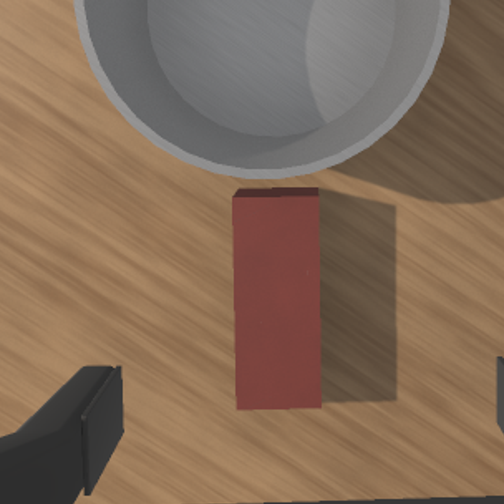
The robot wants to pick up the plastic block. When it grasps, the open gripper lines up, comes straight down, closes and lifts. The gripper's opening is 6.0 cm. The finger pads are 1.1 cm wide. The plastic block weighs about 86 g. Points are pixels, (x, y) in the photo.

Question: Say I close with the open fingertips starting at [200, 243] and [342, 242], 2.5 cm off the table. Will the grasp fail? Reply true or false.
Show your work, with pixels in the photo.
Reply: Way in: clear.
The fingers overlap it by 0.4 cm from their tips.
Width at the pads: 3.6 cm
Once gripped, the pads press on it head-on.
Weight: about 86 g
Center of mass: [278, 294], 2.5 cm horizontally from the middle of where it's gripped
The pads can hold that.
Answer: false
